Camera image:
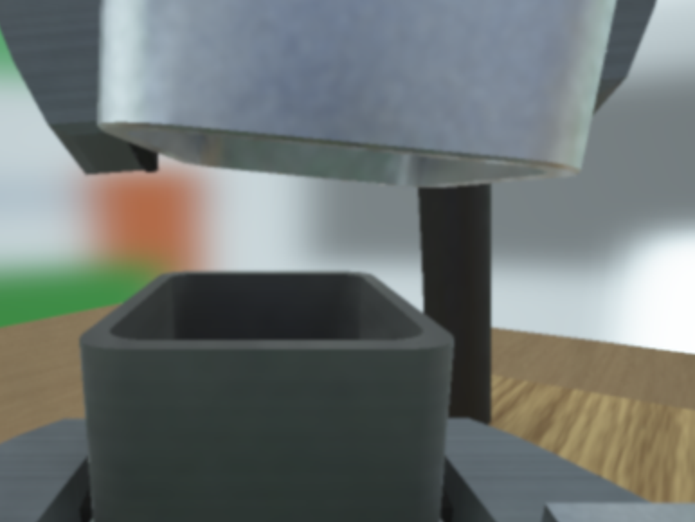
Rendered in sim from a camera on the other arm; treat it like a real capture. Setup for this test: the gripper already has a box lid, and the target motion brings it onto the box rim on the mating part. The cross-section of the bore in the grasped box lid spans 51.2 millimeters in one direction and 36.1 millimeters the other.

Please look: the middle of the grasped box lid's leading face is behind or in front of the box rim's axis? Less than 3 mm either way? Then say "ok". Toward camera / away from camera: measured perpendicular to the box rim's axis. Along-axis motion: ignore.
ok
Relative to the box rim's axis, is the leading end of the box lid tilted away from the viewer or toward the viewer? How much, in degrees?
toward, 1°
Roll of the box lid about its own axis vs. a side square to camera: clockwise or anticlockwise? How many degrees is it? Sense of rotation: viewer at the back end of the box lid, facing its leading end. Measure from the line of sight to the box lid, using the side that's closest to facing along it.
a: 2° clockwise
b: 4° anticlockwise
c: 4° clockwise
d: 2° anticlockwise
b
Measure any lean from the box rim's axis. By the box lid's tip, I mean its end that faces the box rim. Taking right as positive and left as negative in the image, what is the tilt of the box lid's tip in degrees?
-5°
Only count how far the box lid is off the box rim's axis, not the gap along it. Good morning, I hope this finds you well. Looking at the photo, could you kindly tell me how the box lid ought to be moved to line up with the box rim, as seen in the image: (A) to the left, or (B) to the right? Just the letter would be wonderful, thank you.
A
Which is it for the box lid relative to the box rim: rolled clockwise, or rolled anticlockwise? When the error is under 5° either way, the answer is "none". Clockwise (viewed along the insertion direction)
none
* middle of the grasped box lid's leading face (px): (319, 167)
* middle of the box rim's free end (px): (266, 296)
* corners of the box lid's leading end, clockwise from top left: (67, 118), (625, 172), (426, 188), (188, 165)
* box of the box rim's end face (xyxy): [62, 270, 470, 349]
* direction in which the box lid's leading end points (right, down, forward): [-0.09, 0.97, 0.22]
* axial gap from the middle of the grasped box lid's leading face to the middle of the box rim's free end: 16.1 mm
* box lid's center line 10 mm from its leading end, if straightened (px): (320, 79)
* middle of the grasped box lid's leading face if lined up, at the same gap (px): (266, 167)
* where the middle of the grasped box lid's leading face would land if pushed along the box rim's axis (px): (316, 297)
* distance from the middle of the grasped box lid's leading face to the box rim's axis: 6.4 mm
